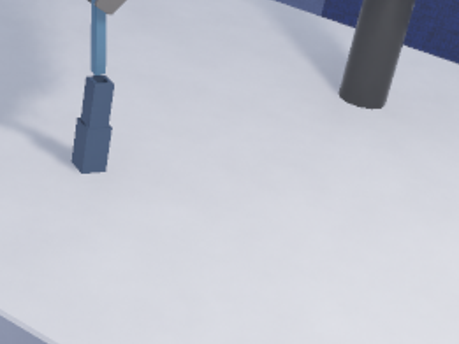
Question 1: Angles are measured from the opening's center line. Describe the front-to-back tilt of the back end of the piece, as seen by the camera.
Leaning toward the camera
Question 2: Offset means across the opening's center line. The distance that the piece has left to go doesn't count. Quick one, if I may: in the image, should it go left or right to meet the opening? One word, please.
right
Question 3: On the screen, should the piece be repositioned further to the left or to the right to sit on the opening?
It should be repositioned further to the right.
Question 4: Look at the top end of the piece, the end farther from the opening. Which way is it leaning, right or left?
Left
